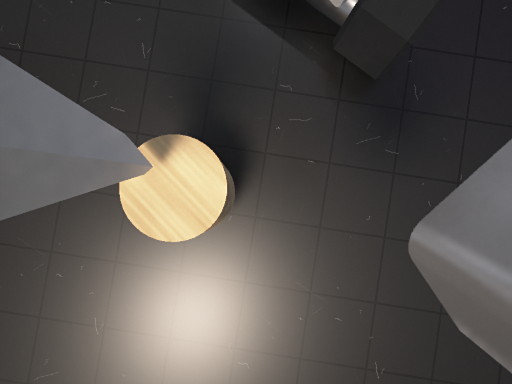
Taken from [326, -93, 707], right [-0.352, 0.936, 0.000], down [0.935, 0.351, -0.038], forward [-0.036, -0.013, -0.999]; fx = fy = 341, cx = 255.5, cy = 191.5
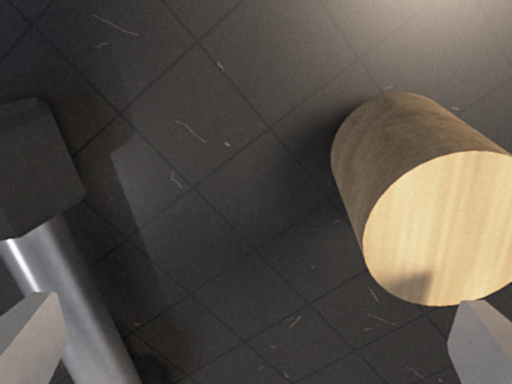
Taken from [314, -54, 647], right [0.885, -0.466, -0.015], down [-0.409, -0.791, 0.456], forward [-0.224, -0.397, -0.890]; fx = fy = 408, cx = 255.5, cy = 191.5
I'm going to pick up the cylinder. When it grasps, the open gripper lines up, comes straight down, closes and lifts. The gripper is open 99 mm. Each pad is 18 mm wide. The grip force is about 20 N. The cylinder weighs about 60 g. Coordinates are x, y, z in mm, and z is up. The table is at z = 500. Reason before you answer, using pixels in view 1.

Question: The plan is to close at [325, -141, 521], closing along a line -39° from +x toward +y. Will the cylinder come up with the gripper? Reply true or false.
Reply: Open fingertips: [95, 219] and [252, 128]
Their height above the table: 21 mm
Way in: clear.
The fingers overlap it by 37 mm from their tips.
Width at the pads: 46 mm
Once gripped, the pads press on it head-on.
Weight: about 60 g
Center of mass: [186, 190], 13 mm horizontally from the middle of where it's gripped
The pads can hold that.
Answer: true
